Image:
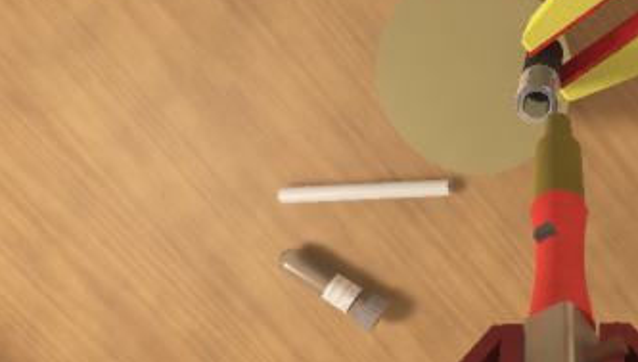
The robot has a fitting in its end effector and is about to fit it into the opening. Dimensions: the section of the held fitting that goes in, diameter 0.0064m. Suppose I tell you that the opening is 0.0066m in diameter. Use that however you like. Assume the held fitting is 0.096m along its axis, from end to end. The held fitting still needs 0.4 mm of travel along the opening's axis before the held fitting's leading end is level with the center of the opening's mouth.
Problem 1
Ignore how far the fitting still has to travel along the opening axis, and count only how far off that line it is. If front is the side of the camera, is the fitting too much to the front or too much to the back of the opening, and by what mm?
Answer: Too much to the back, 3.8 mm.
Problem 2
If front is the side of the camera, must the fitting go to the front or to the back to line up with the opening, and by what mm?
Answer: To the front, 3.8 mm.
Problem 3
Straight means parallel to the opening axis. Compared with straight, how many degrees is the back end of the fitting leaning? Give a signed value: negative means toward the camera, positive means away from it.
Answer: +4°
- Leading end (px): [557, 124]
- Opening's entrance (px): [536, 105]
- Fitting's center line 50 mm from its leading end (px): [559, 249]
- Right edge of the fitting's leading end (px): [571, 125]
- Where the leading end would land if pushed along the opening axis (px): [557, 123]
